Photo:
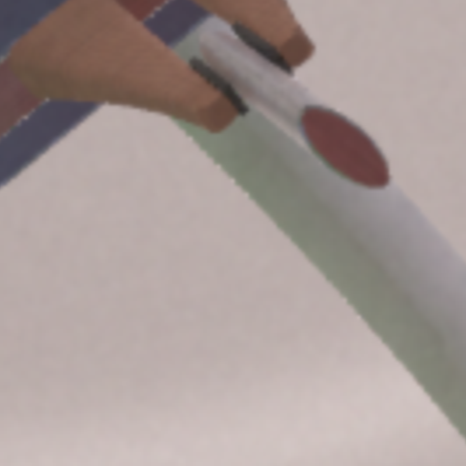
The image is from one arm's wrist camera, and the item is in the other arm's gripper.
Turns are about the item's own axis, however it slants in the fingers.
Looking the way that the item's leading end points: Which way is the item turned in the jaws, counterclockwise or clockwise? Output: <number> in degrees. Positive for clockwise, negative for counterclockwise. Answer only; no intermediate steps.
11
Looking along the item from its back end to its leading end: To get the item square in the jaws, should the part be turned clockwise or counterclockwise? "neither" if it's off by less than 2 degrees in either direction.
Counterclockwise
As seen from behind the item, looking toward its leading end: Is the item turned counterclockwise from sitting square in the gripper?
No
